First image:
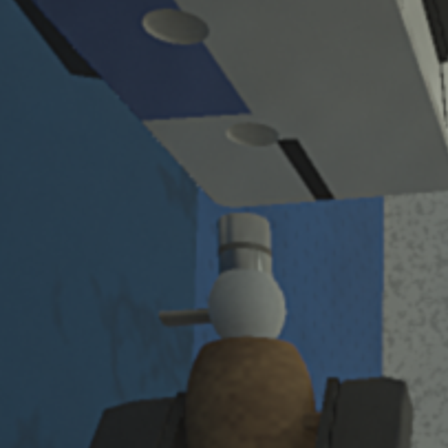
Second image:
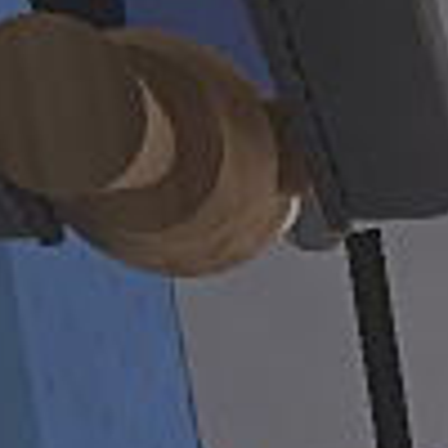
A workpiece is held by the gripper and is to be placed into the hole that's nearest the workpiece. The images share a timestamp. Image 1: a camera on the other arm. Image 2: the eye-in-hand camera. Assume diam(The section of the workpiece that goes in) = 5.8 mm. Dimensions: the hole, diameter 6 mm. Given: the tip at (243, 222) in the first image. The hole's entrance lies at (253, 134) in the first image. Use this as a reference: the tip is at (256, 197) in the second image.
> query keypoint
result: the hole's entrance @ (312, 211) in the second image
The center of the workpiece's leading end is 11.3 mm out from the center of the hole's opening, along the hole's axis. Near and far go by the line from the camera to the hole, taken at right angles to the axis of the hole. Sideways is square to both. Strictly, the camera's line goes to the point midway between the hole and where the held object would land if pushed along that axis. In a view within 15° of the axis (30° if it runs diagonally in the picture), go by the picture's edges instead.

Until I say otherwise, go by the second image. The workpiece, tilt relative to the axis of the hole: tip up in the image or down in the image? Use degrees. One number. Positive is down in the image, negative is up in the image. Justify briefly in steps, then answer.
Tip at (256, 197)
30 mm back along its center line: (139, 144)
If it were straight, that would be at (139, 144)
The difference has a component of 0.0 px up in the image
At about 18.49 px/mm, that's 0.0 / 18.49 = 0.0 mm
Its rear end leans asin(0.0 / 30) = 0° that way
=> 0
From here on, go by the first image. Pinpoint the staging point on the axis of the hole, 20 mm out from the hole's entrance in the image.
(260, 290)
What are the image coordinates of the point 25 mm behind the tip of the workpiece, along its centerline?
(252, 424)
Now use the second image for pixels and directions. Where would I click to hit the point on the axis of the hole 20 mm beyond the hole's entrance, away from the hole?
(252, 182)
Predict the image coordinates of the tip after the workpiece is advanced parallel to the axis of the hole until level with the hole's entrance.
(290, 212)
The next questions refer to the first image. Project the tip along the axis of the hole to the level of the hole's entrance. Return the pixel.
(239, 135)
